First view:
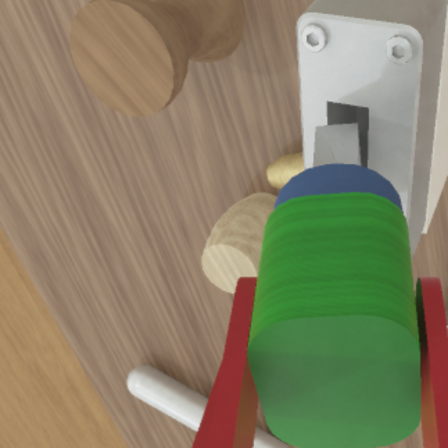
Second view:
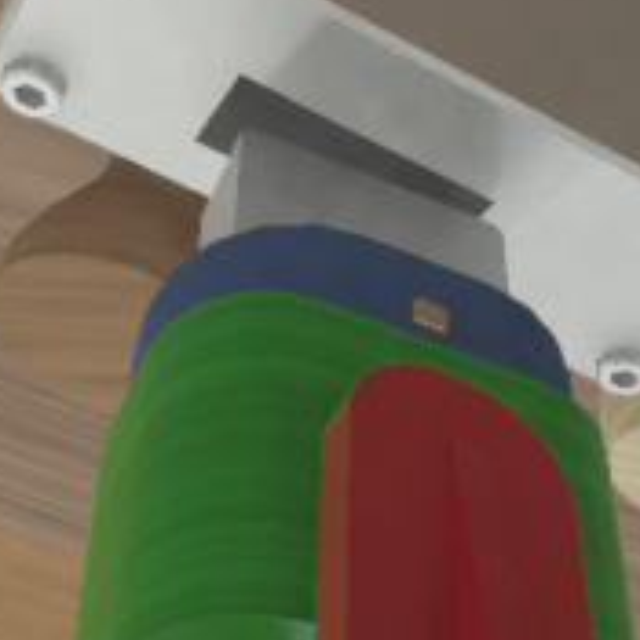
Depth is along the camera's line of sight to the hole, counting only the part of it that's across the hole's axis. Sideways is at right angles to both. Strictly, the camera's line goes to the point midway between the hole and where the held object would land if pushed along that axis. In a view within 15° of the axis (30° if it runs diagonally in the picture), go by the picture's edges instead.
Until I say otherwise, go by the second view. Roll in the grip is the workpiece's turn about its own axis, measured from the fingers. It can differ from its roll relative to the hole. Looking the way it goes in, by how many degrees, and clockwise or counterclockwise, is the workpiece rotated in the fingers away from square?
It's rotated 5° counterclockwise away from square.
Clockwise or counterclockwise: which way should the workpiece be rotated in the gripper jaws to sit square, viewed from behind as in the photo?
Clockwise
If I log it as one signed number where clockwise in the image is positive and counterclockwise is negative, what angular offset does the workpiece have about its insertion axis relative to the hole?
-5°
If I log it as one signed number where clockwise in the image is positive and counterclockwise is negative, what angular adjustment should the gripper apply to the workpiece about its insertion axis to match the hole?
5°
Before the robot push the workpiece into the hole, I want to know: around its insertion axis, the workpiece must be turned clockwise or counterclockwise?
Clockwise
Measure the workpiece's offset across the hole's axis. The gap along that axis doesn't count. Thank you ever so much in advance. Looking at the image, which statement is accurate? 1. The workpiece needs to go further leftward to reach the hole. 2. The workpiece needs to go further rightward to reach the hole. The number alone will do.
1
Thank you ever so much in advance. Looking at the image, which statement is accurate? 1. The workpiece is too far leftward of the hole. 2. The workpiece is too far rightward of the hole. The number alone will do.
2
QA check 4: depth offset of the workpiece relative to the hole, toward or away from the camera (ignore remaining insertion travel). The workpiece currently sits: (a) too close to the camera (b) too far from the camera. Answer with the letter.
b
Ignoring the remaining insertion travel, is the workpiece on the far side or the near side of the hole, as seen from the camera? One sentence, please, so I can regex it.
It is on the far side.
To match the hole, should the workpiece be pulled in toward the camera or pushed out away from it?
Pulled in
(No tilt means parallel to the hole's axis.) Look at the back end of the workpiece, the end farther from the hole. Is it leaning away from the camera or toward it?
Toward it
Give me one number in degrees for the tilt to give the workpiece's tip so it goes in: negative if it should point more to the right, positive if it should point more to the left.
-6°
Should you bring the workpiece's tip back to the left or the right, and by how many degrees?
The right, 6°
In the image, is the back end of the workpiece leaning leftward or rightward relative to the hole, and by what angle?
Rightward, 6°
